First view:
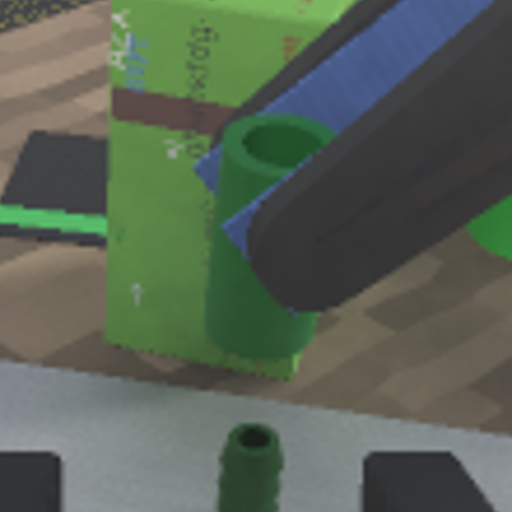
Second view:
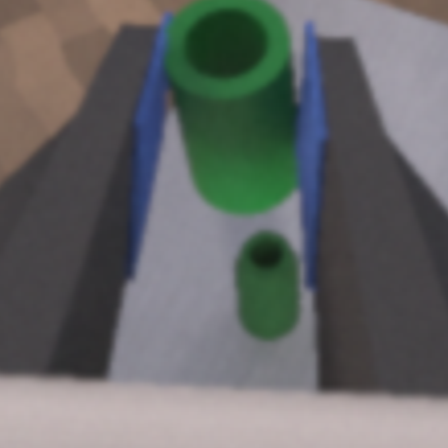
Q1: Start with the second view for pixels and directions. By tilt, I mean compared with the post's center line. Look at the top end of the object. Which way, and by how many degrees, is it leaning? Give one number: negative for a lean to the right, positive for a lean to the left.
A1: +3°
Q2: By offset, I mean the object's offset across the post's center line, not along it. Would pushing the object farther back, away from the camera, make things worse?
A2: Yes
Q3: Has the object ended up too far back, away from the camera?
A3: Yes
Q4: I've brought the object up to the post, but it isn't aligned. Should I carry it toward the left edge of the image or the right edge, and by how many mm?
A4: The right edge, 1.7 mm
